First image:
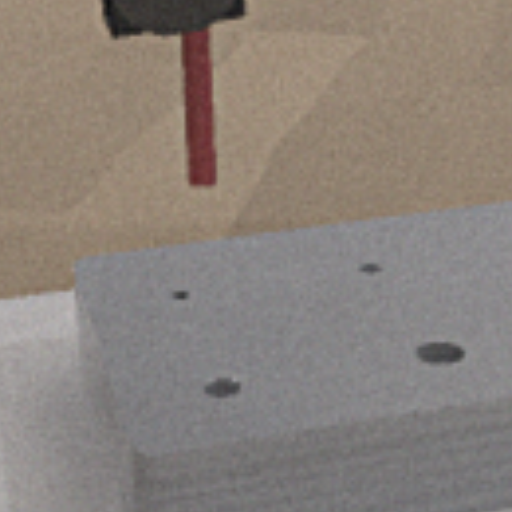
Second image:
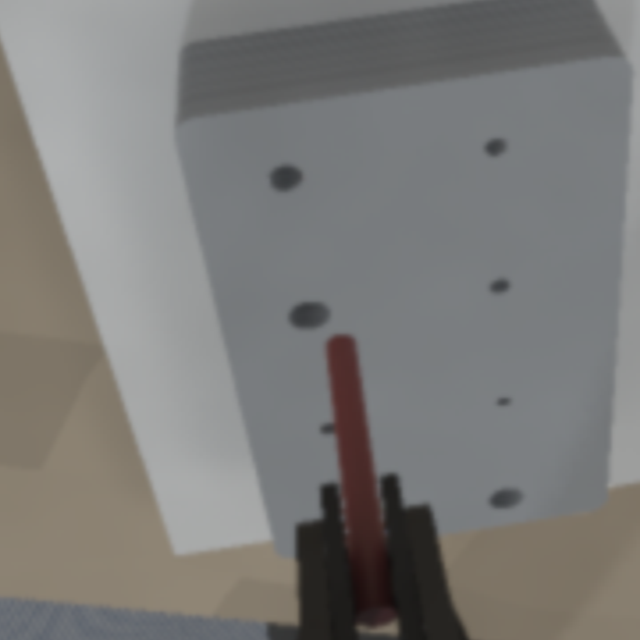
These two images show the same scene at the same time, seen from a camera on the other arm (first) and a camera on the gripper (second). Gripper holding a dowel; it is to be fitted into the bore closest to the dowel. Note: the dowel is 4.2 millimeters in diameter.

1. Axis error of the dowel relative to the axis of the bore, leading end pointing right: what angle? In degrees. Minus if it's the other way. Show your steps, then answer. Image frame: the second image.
Leading end at (340, 344)
30 mm back along its center line: (375, 611)
If it were straight, that would be at (374, 611)
The difference has a component of 1.2 px right
At about 9.76 px/mm, that's 1.2 / 9.76 = 0.1 mm
Its rear end leans asin(0.1 / 30) = 0° that way
Answer: 0
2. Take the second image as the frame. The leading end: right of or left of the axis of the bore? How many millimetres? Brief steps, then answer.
Leading end at (340, 344), bore at (285, 178)
Gap along the axis ≈ 29.2 mm
Pushed straight in, it lands at (318, 171)
Its miss has a component of 33.8 px right
Scale that way ≈ 6.45 px/mm
Offset = 33.8 / 6.45 = 5.2 mm
Answer: Right, 5.2 mm
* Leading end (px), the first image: (202, 182)
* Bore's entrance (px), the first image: (221, 387)
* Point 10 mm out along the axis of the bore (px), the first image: (218, 322)
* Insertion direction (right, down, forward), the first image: [0.03, 0.98, 0.21]
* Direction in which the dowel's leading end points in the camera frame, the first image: [0.03, 0.98, 0.21]
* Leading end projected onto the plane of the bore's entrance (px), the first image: (211, 371)
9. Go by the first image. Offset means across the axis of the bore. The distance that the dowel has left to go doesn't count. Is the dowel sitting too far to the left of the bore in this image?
Yes
